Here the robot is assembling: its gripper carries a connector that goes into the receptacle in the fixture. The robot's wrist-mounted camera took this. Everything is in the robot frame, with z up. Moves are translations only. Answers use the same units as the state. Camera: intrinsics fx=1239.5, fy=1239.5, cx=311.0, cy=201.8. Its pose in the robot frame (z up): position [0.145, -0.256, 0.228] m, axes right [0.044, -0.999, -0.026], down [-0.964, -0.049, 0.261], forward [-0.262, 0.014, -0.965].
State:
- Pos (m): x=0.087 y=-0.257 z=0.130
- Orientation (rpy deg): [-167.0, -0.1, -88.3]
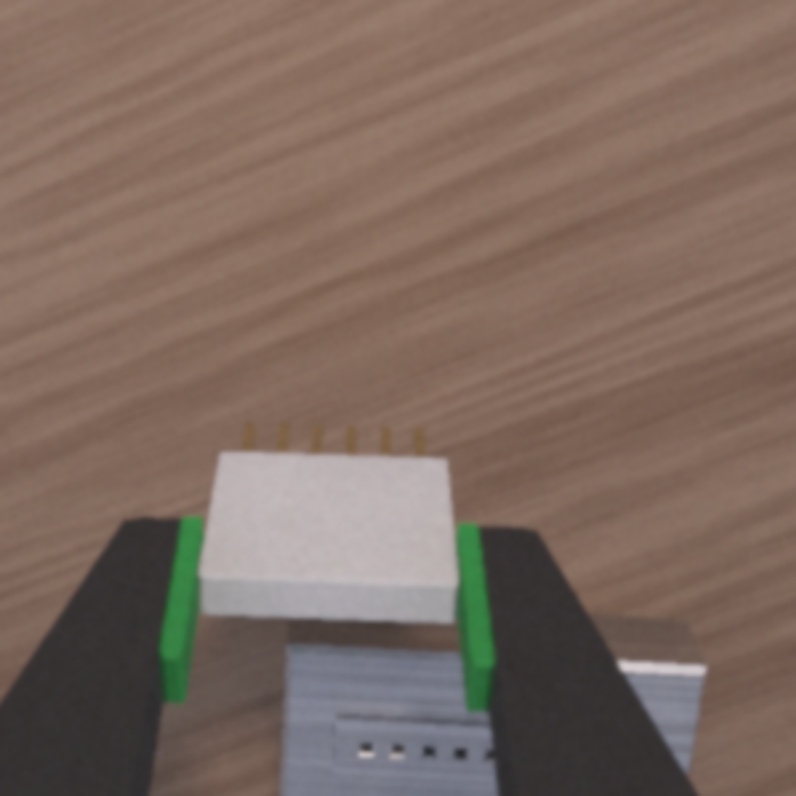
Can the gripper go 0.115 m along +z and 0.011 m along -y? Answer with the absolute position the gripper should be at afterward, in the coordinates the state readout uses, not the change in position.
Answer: x=0.087 y=-0.268 z=0.245
